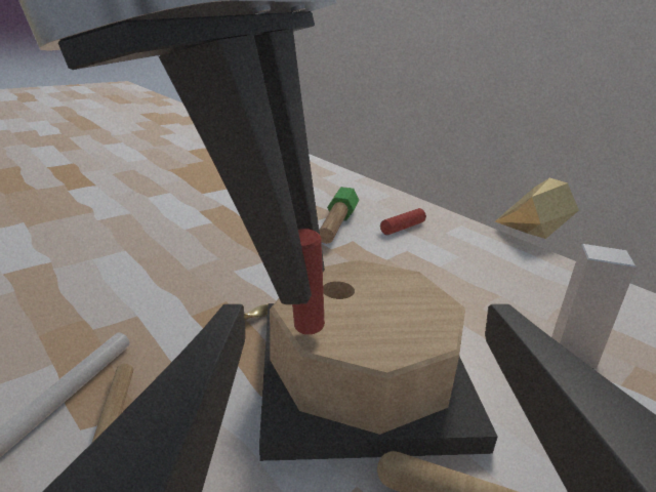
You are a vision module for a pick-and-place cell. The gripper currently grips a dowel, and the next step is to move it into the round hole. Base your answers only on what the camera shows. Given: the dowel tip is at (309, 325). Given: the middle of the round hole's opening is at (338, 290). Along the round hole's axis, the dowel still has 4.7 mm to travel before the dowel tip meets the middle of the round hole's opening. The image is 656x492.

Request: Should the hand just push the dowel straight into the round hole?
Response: Not yet. Tilt the dowel's top 4 degrees to the right and 8 degrees away from the viewer, pivoting on its leading end. Move the dowel 12 mm to the right and 36 mm away from the viewer. Then push it straight in.
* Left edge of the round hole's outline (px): (321, 289)
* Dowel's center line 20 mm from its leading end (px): (307, 289)
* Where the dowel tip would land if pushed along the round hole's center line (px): (309, 334)
